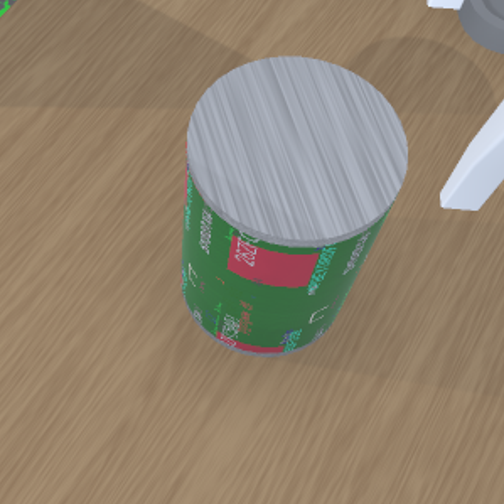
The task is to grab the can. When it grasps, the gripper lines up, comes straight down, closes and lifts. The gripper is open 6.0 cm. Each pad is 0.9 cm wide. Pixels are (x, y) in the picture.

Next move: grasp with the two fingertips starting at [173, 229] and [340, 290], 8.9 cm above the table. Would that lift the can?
No
